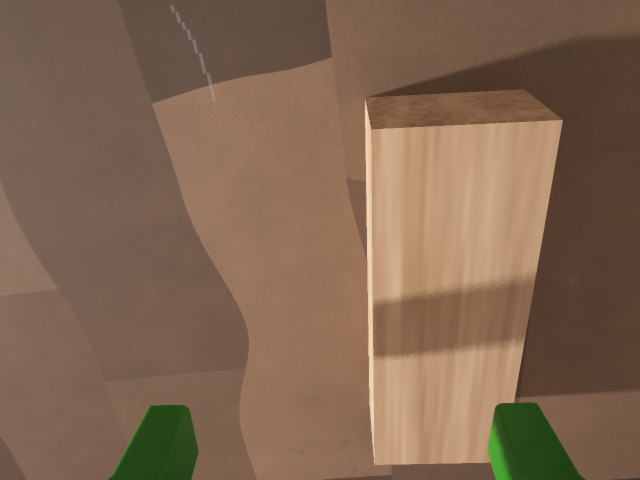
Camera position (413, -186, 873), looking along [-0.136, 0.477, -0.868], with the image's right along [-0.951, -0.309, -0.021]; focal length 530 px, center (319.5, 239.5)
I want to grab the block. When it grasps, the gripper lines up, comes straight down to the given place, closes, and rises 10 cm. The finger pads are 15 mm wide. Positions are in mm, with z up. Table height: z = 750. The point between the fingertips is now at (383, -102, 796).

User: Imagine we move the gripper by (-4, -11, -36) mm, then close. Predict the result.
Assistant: A finger hits the block on the way in.
